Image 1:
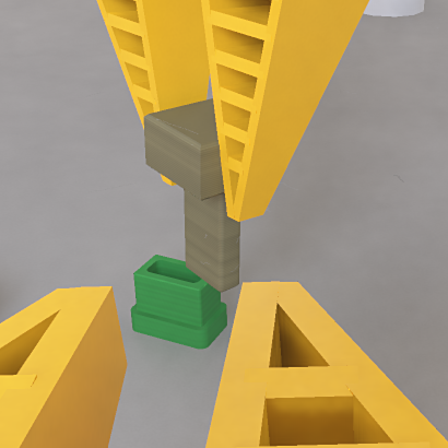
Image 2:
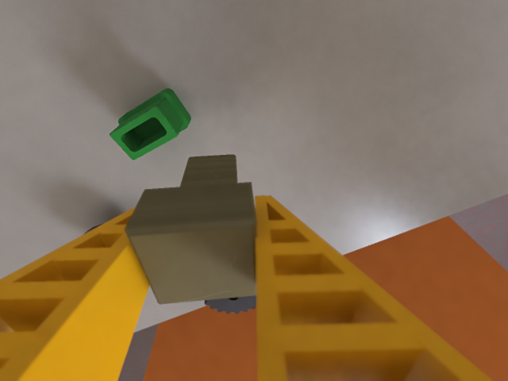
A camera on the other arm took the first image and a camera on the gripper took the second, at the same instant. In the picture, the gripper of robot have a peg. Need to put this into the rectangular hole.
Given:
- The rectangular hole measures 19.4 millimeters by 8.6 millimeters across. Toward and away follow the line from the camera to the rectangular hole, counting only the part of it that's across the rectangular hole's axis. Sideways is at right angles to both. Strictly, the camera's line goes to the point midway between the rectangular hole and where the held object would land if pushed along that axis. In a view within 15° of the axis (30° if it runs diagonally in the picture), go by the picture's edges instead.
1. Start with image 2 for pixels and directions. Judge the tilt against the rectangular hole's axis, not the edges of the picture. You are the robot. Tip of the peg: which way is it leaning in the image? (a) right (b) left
b

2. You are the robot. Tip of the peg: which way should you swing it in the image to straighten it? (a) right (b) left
a

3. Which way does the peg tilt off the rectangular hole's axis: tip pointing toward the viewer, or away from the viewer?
Away

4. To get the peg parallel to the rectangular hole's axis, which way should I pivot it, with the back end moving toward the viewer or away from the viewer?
Away

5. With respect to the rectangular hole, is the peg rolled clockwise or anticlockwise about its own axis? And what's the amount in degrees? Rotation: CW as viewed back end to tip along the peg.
26 degrees clockwise
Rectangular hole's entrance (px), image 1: (176, 271)
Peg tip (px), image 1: (212, 277)
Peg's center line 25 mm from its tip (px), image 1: (211, 202)
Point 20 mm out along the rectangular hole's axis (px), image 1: (173, 217)
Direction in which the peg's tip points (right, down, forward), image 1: [-0.07, 0.85, 0.53]
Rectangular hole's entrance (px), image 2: (143, 135)
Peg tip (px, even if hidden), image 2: (213, 162)
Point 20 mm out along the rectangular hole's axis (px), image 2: (124, 157)
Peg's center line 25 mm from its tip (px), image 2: (208, 201)
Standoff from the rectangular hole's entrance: 14.3 mm
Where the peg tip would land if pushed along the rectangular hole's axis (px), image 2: (216, 147)
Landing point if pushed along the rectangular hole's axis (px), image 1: (213, 317)

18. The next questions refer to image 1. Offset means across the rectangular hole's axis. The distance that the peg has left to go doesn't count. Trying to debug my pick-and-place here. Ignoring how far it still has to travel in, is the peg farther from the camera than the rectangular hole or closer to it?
Closer
